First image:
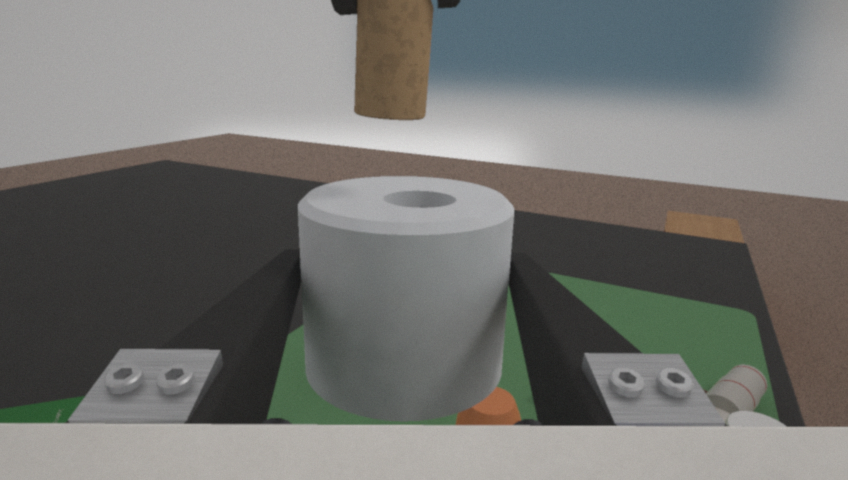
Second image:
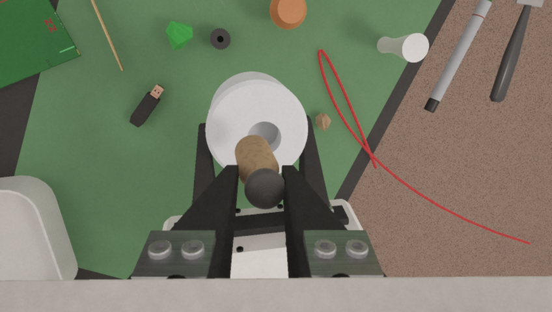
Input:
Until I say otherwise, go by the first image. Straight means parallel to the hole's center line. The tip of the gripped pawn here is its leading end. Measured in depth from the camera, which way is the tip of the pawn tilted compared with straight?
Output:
Away from the camera
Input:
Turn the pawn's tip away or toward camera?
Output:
toward
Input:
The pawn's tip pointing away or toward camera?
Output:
away
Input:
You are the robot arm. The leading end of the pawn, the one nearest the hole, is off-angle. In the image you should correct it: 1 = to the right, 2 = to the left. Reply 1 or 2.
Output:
1
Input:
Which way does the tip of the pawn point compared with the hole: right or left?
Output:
Left
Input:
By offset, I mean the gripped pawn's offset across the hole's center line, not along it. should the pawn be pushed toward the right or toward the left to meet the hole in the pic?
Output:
toward the right
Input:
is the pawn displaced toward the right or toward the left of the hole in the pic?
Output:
toward the left
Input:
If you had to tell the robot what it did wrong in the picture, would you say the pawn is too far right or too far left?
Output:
I'd say it's too far left.
